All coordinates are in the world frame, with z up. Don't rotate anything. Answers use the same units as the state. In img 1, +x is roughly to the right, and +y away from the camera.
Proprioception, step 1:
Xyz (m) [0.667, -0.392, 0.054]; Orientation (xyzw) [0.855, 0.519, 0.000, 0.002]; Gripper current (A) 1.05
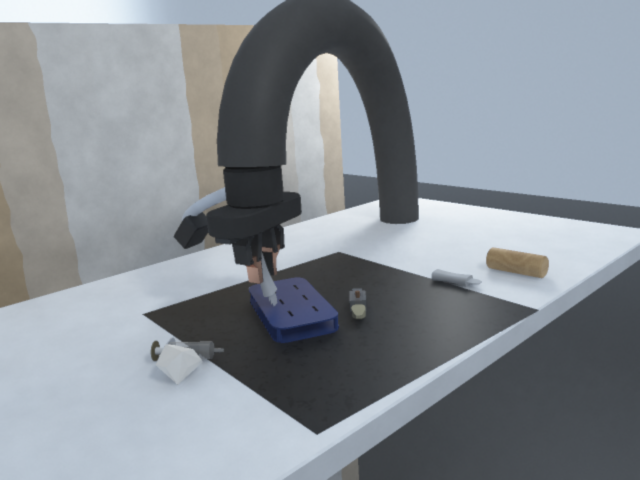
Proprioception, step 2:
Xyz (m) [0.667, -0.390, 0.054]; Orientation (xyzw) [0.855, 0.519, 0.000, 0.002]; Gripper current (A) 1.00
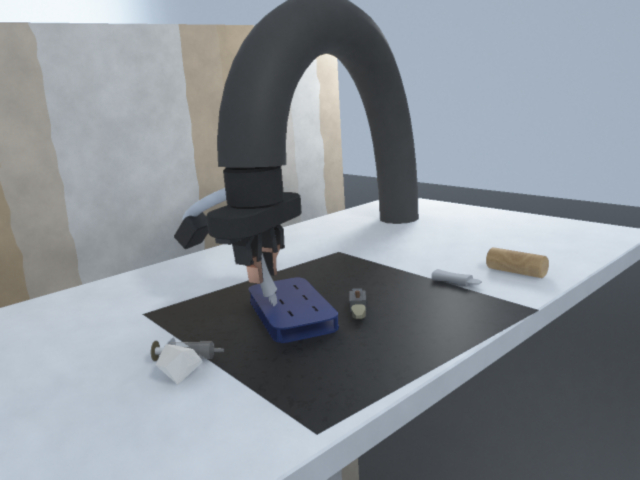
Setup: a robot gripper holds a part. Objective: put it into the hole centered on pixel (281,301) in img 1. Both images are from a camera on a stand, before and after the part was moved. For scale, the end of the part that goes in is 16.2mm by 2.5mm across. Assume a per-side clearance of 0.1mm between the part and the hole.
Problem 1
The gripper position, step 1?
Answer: [0.667, -0.392, 0.054]
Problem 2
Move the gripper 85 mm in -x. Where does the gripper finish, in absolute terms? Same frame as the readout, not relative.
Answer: [0.582, -0.390, 0.054]
